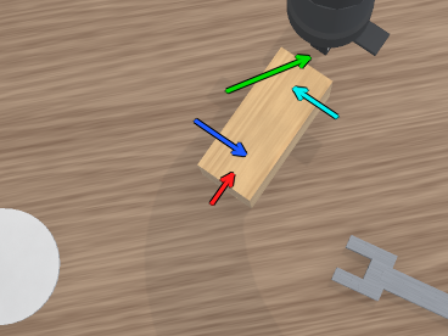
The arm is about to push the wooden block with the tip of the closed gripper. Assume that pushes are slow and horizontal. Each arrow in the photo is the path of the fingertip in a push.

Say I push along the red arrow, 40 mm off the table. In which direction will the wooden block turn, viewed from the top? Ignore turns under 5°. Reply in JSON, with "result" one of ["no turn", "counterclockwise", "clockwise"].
{"result": "no turn"}
